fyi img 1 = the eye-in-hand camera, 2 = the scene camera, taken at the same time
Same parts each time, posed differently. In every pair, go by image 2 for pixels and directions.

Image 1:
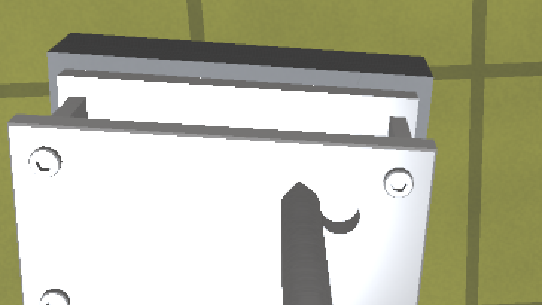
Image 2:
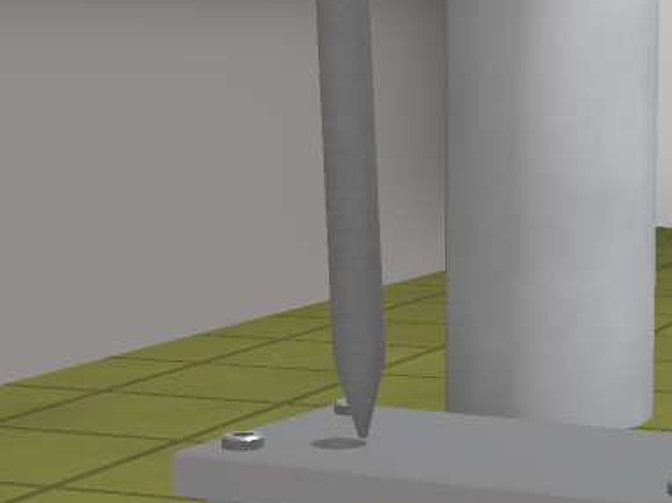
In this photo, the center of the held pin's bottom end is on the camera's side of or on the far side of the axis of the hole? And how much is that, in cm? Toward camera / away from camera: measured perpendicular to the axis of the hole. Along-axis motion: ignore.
camera's side, 0.85 cm
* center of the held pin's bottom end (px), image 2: (363, 437)
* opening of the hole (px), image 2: (338, 443)
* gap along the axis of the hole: 0.23 cm

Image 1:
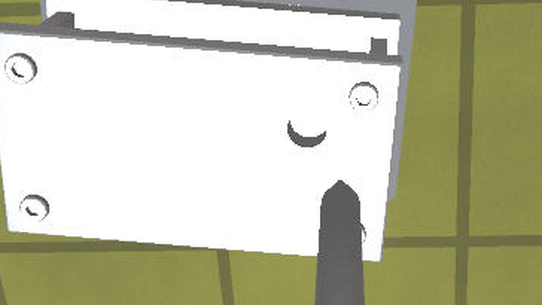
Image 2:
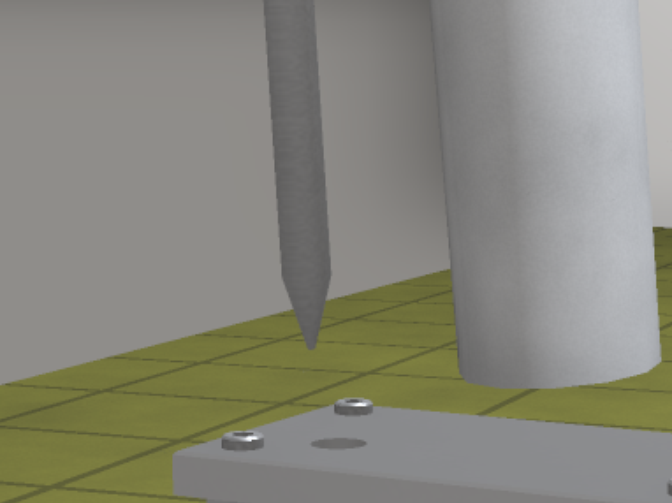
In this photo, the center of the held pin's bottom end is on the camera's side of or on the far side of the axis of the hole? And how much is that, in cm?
far side, 0.67 cm
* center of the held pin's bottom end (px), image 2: (311, 348)
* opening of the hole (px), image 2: (338, 443)
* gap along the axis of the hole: 0.98 cm

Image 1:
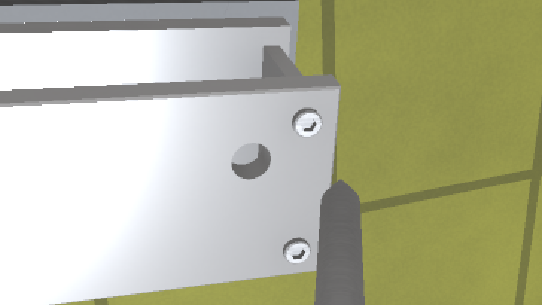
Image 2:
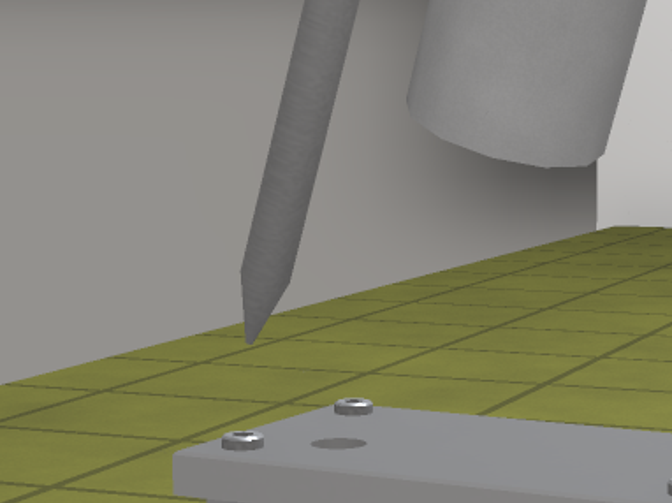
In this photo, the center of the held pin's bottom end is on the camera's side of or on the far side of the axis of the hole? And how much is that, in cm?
far side, 0.48 cm
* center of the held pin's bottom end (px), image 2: (249, 342)
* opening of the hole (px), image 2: (338, 443)
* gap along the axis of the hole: 1.09 cm

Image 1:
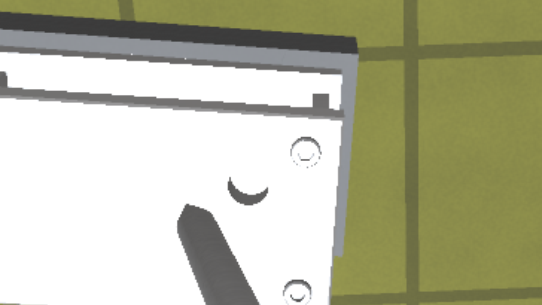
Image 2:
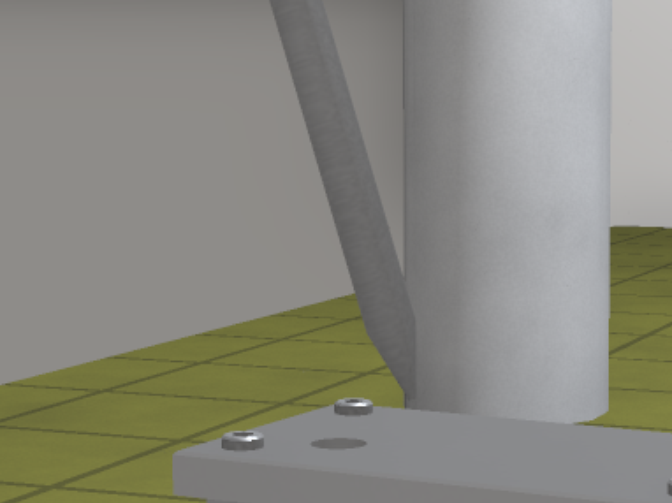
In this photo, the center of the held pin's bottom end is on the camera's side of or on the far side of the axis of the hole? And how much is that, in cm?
camera's side, 0.28 cm
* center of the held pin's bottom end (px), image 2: (412, 399)
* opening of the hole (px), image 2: (338, 443)
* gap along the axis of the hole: 0.55 cm
